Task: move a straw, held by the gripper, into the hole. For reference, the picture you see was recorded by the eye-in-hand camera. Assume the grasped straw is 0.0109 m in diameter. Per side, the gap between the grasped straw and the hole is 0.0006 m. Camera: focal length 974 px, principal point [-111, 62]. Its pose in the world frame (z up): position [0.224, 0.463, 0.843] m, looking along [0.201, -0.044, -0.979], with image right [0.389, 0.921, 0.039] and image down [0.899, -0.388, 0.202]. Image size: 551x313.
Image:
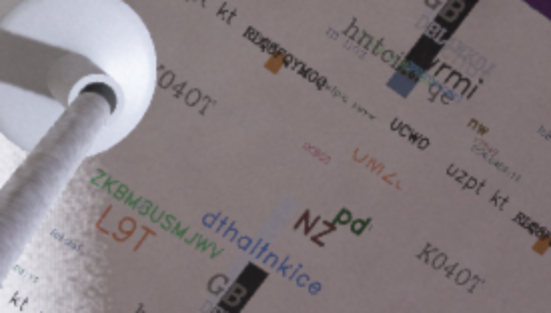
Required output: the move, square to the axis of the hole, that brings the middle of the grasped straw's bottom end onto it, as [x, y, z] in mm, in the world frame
[4.7, 5.3, 0.0]

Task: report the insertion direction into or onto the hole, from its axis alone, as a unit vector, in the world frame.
[0.00, 0.00, -1.00]

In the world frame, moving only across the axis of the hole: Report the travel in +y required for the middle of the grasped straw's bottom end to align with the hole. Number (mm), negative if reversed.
5.3

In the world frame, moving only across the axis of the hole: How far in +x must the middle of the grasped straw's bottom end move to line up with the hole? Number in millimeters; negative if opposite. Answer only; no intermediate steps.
4.7

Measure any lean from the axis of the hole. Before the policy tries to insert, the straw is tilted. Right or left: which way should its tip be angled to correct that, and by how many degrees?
Left, 24.6 degrees

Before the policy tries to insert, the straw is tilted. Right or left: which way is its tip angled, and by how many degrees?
Right, 24.6 degrees

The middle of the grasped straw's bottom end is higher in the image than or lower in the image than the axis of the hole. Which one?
Higher

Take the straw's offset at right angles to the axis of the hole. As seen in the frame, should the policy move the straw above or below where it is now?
Below

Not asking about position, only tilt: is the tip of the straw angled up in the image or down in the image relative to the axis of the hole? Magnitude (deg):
Up, 2.0°

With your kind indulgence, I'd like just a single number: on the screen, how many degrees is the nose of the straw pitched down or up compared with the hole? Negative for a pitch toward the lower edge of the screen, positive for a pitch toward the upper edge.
+2.0°

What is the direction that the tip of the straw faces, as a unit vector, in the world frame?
[0.13, 0.40, -0.91]
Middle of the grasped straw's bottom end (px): [90, 111]
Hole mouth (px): [96, 101]
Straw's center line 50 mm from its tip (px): [46, 170]
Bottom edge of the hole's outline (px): [95, 121]
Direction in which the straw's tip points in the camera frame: [0.38, -0.22, 0.90]
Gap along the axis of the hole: 19.5 mm
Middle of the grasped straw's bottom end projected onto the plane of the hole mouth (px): [74, 94]
